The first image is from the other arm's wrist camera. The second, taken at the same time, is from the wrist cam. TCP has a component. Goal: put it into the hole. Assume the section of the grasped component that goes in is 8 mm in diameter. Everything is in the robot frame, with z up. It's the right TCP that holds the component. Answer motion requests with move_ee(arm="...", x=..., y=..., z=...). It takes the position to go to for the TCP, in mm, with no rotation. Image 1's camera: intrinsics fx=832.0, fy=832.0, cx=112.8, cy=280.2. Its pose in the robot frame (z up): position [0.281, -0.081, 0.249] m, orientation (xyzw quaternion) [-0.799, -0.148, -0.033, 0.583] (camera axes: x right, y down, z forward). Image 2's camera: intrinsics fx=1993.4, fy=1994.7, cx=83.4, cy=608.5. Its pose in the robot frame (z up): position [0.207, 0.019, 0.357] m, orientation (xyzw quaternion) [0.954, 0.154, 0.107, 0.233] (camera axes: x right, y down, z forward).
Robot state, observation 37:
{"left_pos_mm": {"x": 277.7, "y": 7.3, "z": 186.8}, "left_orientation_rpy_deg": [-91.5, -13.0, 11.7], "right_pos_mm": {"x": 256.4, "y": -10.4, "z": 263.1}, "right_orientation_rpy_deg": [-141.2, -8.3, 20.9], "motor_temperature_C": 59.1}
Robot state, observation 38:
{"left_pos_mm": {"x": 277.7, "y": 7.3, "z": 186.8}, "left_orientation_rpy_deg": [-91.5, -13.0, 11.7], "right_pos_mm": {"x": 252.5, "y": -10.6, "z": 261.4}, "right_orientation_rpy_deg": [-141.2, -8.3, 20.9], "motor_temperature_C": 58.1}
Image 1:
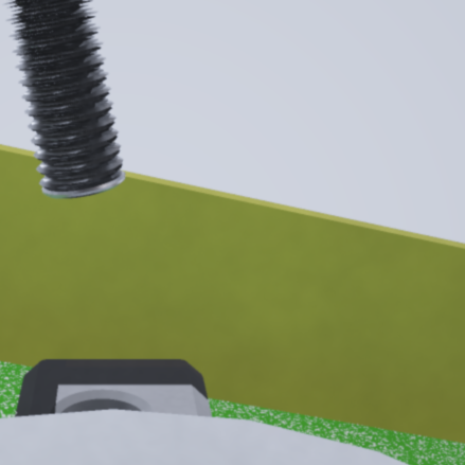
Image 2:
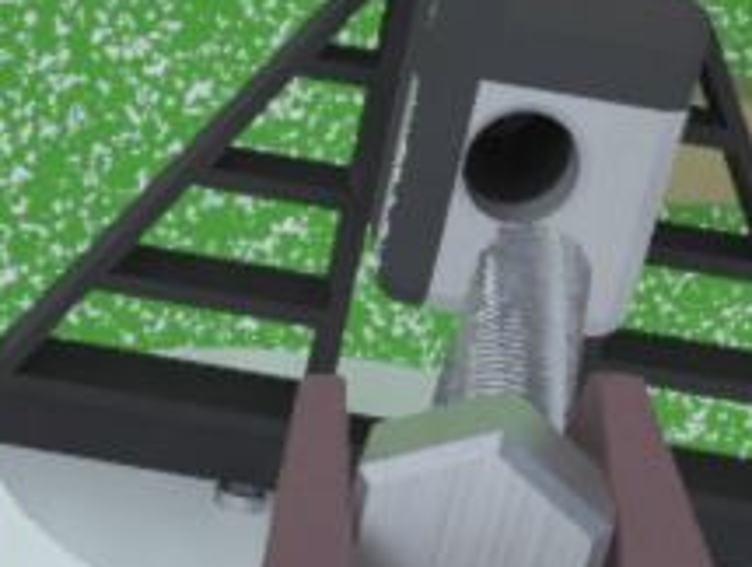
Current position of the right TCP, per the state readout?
{"x": 252.5, "y": -10.6, "z": 261.4}

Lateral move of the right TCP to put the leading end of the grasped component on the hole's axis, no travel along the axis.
move_ee(arm="right", x=253.7, y=-9.4, z=261.8)
